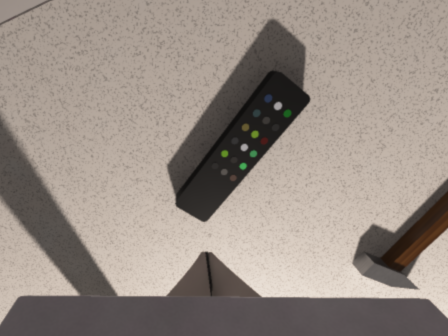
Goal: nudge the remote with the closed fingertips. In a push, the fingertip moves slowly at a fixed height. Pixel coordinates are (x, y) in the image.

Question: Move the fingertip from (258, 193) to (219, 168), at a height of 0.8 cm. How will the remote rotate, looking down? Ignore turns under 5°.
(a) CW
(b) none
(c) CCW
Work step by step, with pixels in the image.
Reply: In the image, it goes mostly left.
The center of mass is at (234, 153).
The push's line passes below the center of mass.
Pushing left, below the center of mass, turns it clockwise.
Answer: a
